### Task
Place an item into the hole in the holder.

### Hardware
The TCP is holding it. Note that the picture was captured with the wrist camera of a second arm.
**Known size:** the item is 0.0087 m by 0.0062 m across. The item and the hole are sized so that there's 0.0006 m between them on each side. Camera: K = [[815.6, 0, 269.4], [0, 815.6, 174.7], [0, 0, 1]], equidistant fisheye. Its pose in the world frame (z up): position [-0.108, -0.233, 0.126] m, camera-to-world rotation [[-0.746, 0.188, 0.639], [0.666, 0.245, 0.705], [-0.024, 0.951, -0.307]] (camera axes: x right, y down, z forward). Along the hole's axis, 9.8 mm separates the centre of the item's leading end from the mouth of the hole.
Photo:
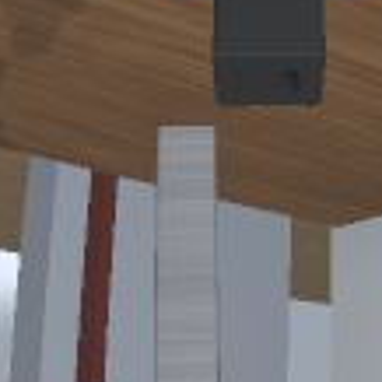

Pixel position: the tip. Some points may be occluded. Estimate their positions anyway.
(187, 136)

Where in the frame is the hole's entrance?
(269, 82)

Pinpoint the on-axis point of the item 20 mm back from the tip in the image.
(186, 255)

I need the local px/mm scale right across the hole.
6.2

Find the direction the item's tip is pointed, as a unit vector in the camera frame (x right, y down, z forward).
[-0.05, -0.87, 0.49]

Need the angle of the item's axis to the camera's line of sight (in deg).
58°

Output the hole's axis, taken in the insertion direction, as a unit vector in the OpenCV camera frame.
[0.00, -0.89, 0.45]

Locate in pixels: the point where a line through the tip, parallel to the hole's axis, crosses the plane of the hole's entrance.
(190, 84)

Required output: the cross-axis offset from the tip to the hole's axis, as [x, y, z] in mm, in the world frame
[-9.7, 8.2, -0.4]

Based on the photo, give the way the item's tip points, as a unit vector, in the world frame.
[0.18, 0.10, -0.98]

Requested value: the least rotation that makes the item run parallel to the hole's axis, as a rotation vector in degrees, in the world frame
[0, 3, 0]

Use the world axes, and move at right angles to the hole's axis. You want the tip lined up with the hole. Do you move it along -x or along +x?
-x
